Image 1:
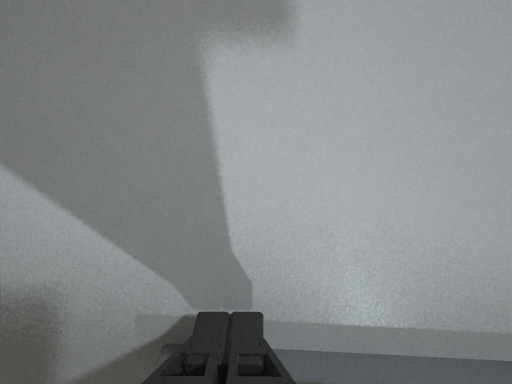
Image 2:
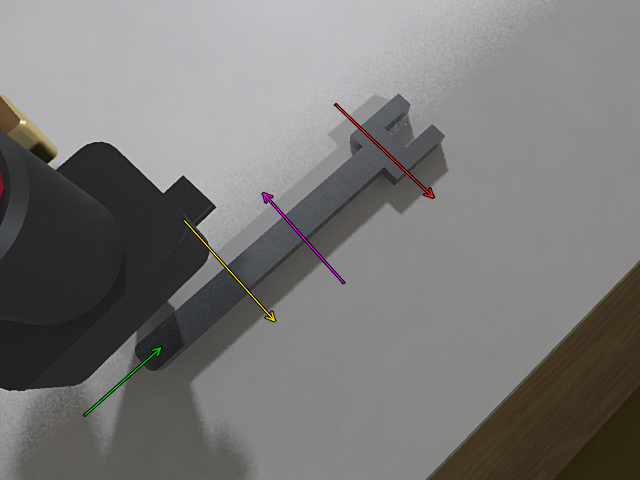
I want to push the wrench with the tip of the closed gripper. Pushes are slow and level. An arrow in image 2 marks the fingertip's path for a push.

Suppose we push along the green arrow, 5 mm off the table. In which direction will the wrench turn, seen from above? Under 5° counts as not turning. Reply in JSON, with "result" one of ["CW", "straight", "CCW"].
{"result": "straight"}

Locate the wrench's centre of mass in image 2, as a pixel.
(304, 221)
